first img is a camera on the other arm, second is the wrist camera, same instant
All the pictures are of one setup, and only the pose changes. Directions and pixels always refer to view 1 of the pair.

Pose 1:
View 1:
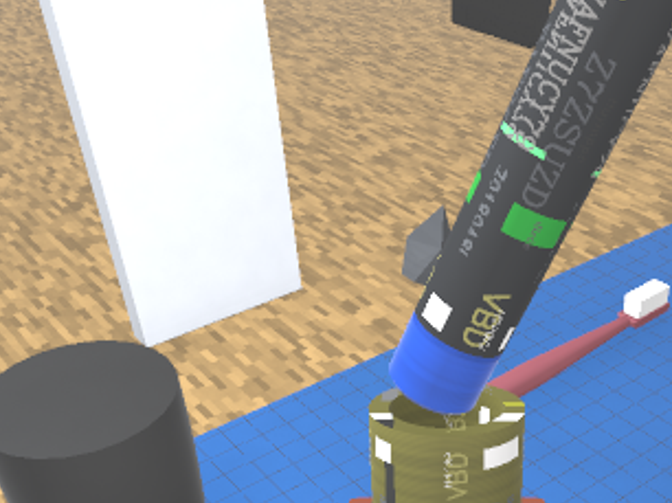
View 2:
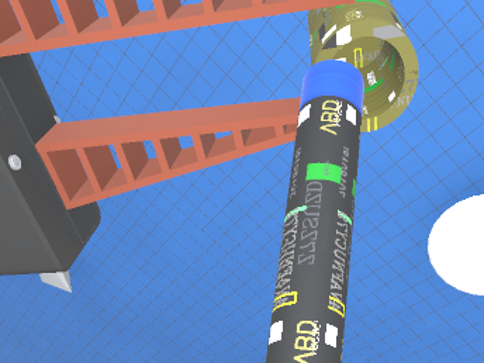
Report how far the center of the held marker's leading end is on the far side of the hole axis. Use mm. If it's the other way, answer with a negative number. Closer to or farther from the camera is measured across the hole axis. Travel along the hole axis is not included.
-9
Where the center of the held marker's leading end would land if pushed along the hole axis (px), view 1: x=430, y=423

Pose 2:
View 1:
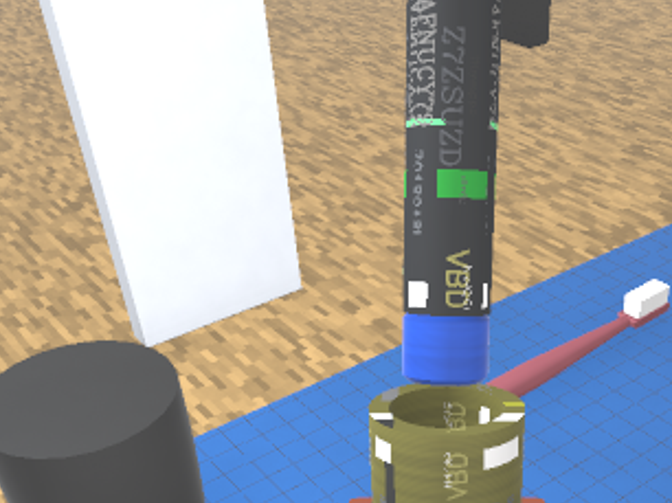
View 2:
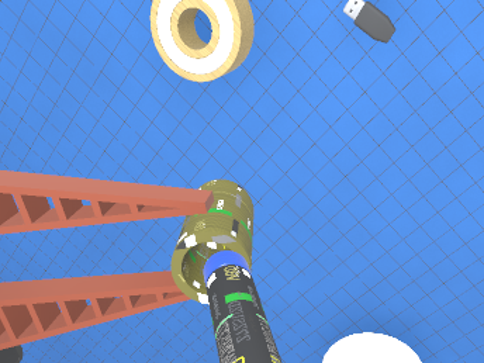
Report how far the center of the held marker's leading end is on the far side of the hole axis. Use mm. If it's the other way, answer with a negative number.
6
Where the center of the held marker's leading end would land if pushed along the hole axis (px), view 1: x=444, y=395

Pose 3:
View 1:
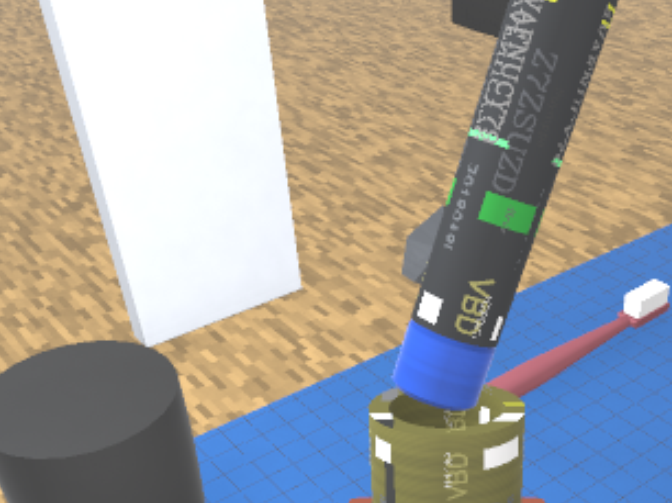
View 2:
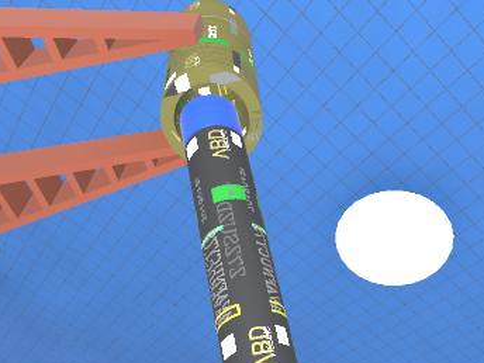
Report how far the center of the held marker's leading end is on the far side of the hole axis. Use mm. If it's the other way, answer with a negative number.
0
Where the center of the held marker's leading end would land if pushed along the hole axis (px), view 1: x=433, y=407

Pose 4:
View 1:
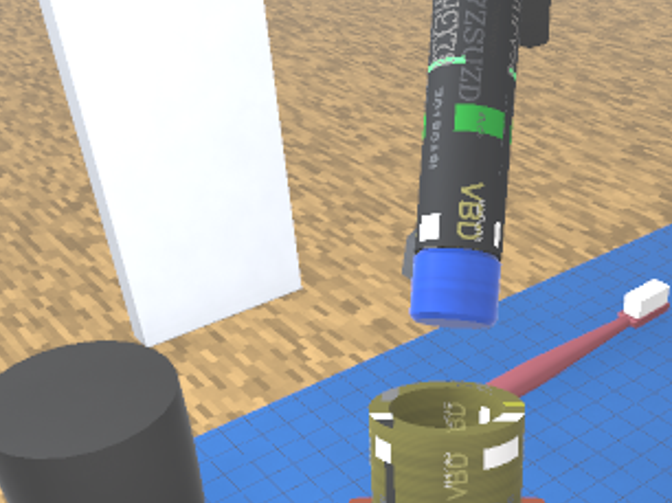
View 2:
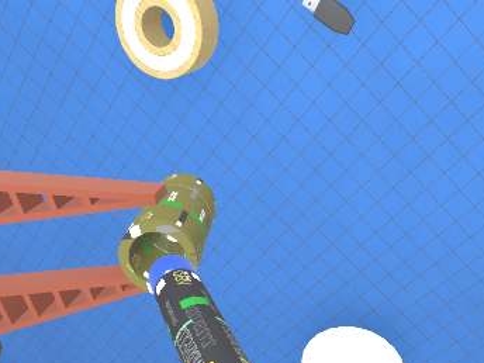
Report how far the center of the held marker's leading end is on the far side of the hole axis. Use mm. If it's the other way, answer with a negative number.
7
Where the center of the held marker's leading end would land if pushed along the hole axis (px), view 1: x=452, y=392

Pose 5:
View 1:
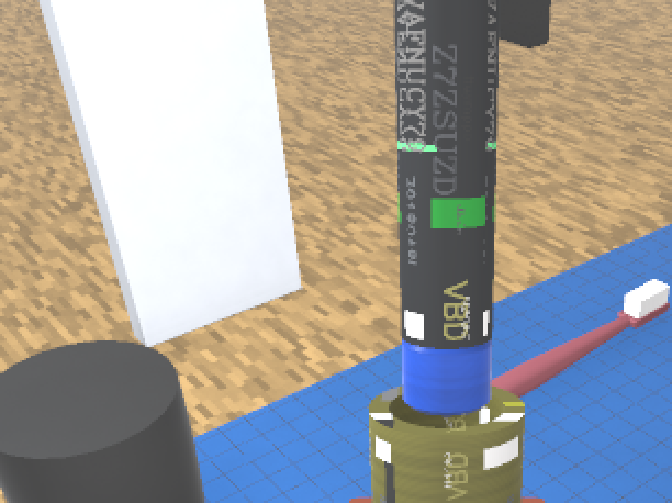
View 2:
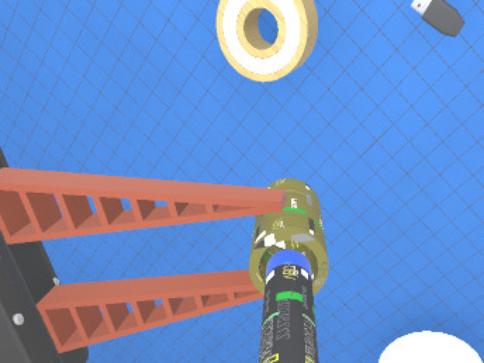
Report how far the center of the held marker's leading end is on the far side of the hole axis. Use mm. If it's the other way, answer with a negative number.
0
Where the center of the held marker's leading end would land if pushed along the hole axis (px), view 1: x=446, y=406
